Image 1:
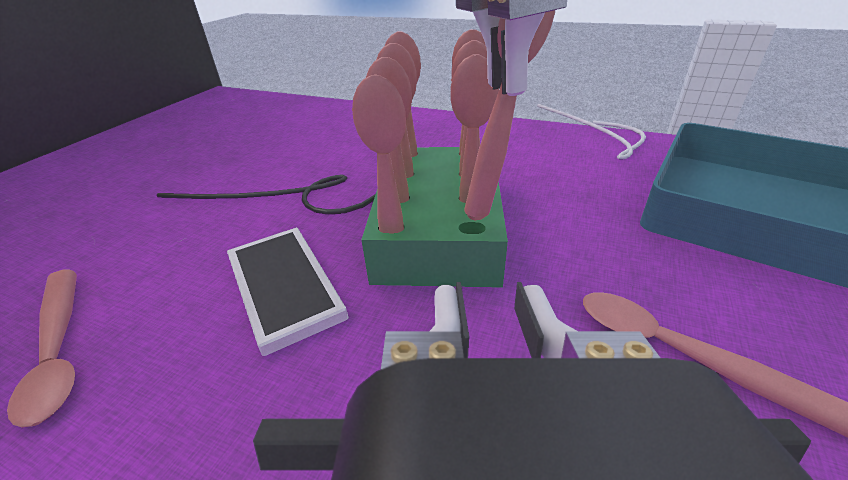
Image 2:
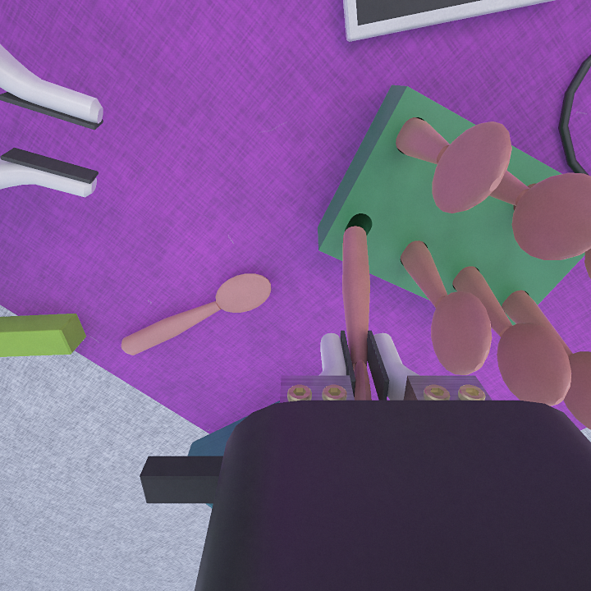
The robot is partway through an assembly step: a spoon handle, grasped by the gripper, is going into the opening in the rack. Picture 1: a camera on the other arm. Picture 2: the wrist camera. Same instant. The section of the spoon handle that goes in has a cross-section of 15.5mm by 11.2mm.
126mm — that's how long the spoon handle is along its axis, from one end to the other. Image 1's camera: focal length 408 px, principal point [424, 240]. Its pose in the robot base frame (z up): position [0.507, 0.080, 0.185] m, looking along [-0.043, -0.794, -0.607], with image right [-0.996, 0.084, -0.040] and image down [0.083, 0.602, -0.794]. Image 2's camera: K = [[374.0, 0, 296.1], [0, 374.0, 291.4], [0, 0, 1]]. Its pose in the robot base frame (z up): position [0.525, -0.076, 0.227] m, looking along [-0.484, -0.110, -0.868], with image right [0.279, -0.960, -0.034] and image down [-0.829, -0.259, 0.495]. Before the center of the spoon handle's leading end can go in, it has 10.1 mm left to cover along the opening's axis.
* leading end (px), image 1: [475, 216]
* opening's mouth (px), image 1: [472, 227]
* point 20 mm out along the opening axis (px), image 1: [473, 200]
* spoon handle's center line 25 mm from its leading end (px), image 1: [485, 180]
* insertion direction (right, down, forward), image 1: [0.04, 0.79, 0.61]
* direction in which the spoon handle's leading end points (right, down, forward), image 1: [-0.14, 0.78, 0.60]
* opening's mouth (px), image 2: [358, 228]
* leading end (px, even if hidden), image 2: [354, 235]
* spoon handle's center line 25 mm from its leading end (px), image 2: [355, 264]
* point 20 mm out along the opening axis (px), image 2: [362, 242]
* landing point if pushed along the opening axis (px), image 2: [352, 228]
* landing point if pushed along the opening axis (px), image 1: [474, 230]
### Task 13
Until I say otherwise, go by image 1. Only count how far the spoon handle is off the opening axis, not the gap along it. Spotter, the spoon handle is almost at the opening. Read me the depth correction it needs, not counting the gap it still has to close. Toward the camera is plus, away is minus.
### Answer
-2.5 mm
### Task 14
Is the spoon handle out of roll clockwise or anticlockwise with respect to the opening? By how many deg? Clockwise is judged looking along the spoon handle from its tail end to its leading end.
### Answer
25° anticlockwise
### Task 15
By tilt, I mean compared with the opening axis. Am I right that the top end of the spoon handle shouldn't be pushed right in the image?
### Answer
Yes
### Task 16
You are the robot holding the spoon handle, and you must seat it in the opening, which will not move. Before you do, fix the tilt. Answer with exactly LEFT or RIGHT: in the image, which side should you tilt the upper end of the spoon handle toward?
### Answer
LEFT
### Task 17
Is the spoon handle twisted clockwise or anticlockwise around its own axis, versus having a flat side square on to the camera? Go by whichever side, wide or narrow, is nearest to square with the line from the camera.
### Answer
anticlockwise
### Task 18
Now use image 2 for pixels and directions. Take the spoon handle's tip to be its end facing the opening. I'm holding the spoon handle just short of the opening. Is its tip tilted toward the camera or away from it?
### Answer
Toward the camera.
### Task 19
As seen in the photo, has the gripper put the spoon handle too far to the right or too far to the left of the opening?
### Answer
It has put it too far to the left.
